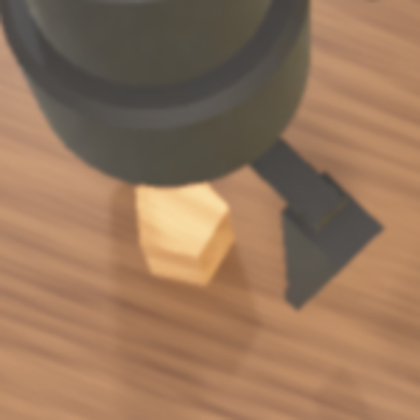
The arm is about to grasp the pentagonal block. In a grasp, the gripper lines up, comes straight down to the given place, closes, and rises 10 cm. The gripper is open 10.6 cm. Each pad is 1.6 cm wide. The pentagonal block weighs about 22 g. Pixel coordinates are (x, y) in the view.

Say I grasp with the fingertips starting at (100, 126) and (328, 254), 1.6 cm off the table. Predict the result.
It slips out as the fingers close.
